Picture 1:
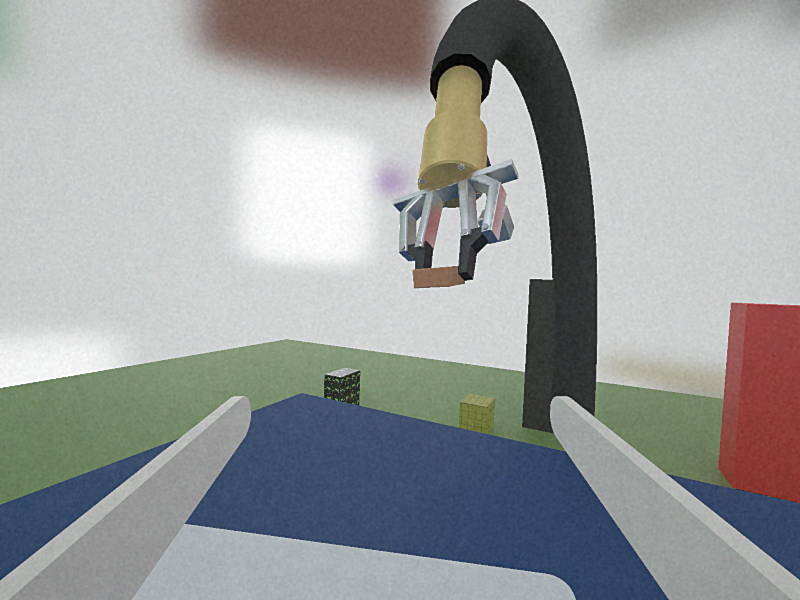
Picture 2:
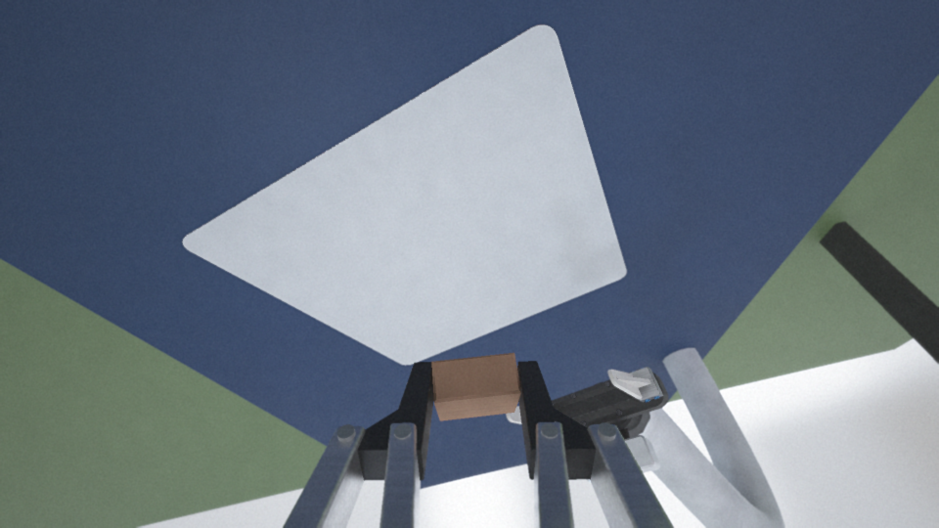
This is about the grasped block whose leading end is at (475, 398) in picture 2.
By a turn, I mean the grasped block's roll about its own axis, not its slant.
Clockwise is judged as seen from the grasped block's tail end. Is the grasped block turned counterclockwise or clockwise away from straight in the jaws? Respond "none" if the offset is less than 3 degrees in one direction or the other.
counterclockwise
